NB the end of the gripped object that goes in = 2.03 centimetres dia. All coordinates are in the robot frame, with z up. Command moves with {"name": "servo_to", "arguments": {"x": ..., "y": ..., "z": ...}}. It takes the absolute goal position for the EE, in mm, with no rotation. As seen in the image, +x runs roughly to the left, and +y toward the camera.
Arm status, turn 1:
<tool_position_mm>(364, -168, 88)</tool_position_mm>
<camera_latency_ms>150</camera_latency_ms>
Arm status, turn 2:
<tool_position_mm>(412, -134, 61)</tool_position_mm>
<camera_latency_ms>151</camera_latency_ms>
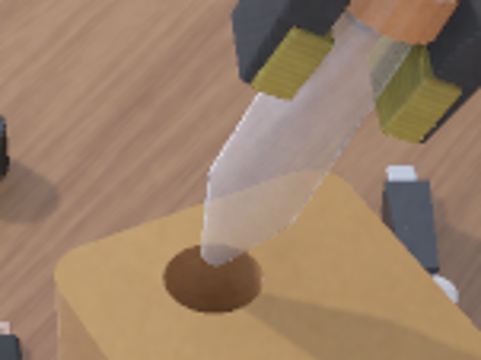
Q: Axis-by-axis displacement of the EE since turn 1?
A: (48, 34, -27)

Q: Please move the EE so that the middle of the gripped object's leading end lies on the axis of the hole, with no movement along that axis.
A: {"name": "servo_to", "arguments": {"x": 411, "y": -134, "z": 61}}

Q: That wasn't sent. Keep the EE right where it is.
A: {"name": "servo_to", "arguments": {"x": 412, "y": -134, "z": 61}}

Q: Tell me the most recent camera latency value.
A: 151 ms
